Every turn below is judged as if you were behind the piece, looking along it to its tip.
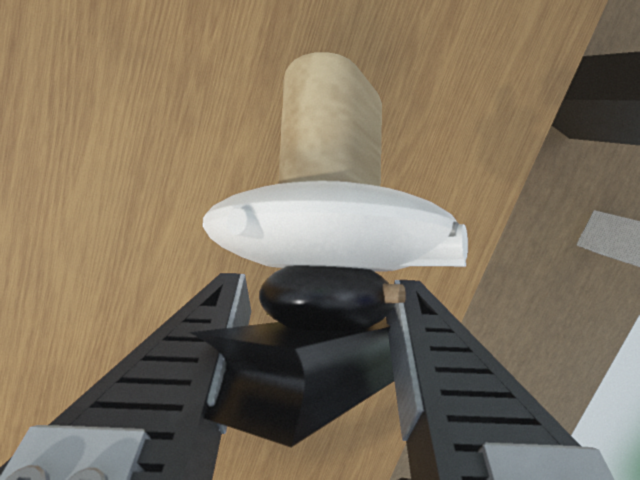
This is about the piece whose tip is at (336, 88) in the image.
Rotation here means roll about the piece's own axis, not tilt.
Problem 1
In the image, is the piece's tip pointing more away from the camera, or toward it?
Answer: Away
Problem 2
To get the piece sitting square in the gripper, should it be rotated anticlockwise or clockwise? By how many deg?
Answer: Clockwise, 31°
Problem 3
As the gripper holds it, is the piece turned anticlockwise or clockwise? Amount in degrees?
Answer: Anticlockwise, 31°
